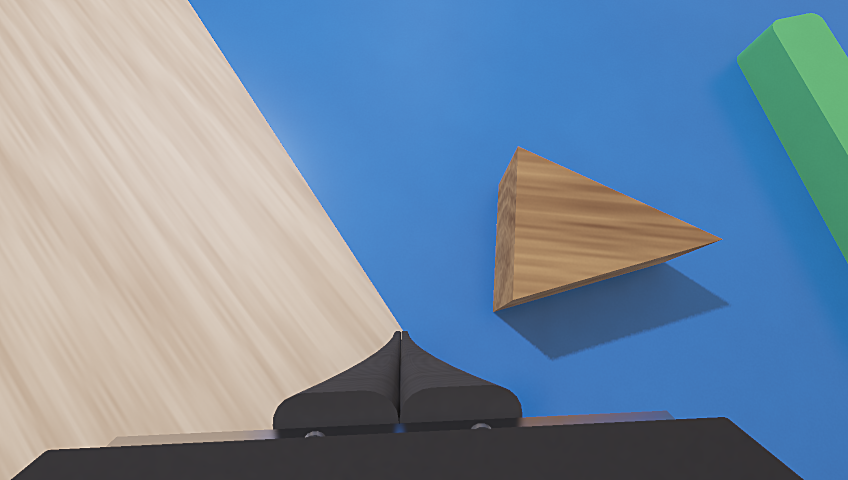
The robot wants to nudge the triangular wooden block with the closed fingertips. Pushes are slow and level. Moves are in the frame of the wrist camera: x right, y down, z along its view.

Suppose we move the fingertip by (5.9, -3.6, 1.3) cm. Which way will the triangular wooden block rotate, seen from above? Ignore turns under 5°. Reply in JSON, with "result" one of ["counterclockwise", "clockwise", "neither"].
{"result": "counterclockwise"}
